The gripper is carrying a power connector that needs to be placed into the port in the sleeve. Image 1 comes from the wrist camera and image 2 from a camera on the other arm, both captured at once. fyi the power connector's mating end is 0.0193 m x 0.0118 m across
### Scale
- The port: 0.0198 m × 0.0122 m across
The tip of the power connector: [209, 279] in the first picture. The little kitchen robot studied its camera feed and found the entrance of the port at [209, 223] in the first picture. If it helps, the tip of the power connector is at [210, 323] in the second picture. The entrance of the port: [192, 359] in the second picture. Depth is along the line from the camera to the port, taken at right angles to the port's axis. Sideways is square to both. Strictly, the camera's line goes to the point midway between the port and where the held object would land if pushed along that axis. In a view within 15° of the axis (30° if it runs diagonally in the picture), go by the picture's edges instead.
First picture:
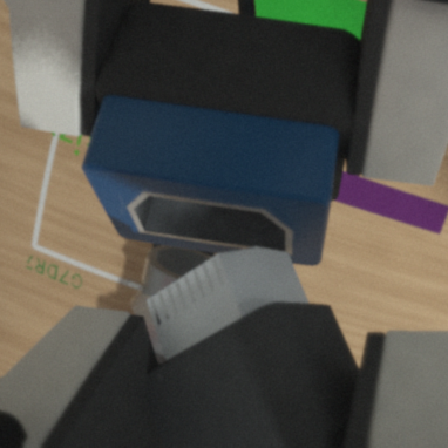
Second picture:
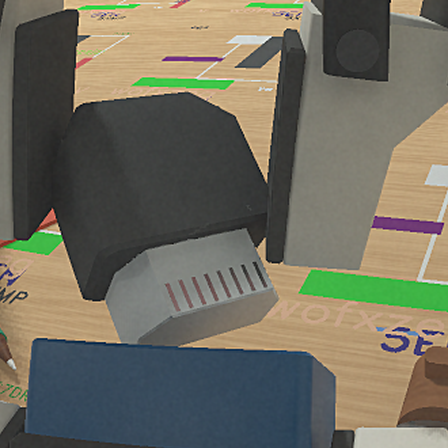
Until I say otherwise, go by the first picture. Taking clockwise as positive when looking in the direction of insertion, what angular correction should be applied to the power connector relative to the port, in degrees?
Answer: 35°

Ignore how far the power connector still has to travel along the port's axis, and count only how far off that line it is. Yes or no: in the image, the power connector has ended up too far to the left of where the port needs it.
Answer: No

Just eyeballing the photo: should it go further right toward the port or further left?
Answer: It should go further left.

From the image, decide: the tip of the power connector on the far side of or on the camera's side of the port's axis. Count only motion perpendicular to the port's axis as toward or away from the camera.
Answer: Far side

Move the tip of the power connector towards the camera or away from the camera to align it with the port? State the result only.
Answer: Towards

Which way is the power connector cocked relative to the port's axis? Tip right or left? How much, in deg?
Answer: Left, 28°

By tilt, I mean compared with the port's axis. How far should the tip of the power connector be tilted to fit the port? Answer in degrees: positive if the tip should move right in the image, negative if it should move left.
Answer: +28°
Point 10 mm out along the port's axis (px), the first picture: [196, 299]
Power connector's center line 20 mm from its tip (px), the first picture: [265, 422]
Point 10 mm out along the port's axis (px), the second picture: [199, 271]
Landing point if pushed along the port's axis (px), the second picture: [207, 366]
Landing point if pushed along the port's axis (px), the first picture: [215, 243]
